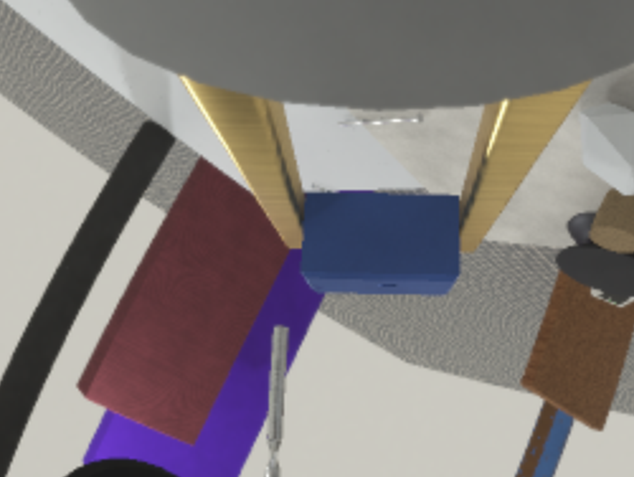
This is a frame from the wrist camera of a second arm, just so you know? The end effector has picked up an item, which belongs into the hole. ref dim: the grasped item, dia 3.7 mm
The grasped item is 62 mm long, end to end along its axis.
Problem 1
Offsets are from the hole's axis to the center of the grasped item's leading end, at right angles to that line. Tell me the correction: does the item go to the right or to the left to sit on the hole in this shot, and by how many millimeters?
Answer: To the right, 26.8 millimeters
